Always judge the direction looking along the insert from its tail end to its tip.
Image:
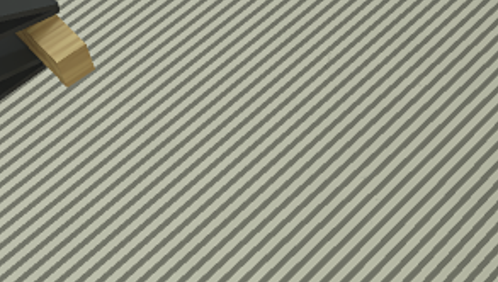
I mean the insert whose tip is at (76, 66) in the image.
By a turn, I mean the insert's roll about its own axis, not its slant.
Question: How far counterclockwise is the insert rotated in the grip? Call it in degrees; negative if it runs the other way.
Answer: -12
